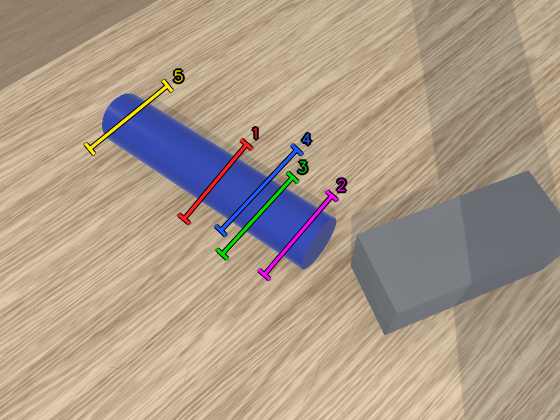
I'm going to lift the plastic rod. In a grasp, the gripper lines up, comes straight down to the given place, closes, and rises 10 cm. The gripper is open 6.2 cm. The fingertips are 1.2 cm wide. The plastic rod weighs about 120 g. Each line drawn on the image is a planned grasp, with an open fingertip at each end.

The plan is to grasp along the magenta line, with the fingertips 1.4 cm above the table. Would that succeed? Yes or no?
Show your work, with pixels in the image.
Open fingertips: [264, 274] and [331, 195]
Way in: clear.
The fingers overlap it by 1.9 cm from their tips.
Width at the pads: 3.3 cm
Once gripped, the pads press on it head-on.
Weight: about 120 g
Center of mass: [214, 176], 6.2 cm horizontally from the middle of where it's gripped
The pads can hold that.
Answer: Yes
